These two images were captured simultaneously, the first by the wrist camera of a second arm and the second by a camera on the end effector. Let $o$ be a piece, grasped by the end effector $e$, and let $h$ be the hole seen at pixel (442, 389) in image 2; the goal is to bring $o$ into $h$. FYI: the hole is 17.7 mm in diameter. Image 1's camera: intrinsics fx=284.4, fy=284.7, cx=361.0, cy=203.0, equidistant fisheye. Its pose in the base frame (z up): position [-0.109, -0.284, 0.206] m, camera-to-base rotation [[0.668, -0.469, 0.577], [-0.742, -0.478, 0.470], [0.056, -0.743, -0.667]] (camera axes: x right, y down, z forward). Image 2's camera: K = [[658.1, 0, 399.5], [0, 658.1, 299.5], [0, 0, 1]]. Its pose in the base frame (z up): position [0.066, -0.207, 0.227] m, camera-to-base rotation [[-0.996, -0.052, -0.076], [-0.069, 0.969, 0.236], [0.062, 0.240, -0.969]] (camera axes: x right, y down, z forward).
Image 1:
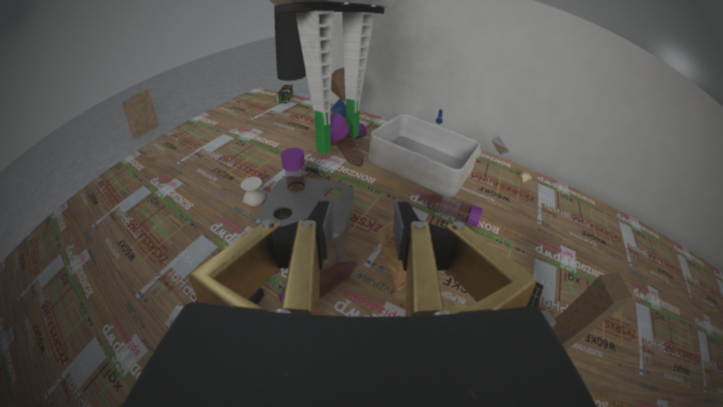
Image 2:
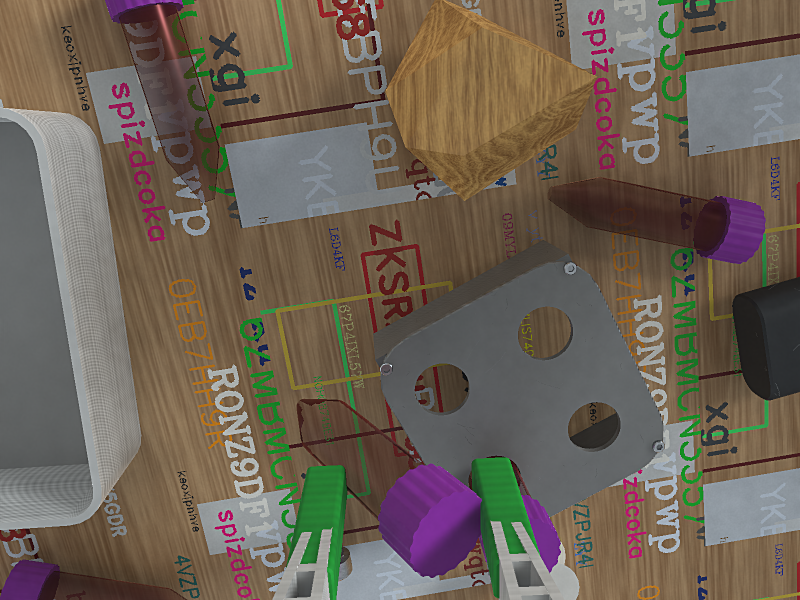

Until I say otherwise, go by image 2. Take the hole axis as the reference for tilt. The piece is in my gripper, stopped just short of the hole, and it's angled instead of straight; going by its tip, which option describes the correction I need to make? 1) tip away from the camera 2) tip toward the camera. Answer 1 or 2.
1

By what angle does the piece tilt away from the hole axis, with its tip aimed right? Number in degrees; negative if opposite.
-31

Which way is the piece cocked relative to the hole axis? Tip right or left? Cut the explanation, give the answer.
left
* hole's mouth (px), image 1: (332, 192)
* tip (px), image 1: (360, 165)
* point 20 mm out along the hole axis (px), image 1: (332, 175)
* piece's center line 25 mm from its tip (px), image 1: (351, 151)
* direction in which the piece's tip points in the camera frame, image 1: [0.35, 0.41, 0.85]
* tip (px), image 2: (302, 405)
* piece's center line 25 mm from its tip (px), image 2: (344, 442)
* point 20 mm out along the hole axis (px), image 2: (450, 415)
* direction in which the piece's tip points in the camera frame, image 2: [-0.57, -0.28, 0.77]
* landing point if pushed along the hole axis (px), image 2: (305, 393)
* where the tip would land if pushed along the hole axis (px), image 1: (360, 172)

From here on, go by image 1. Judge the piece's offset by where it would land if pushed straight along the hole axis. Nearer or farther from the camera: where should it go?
nearer
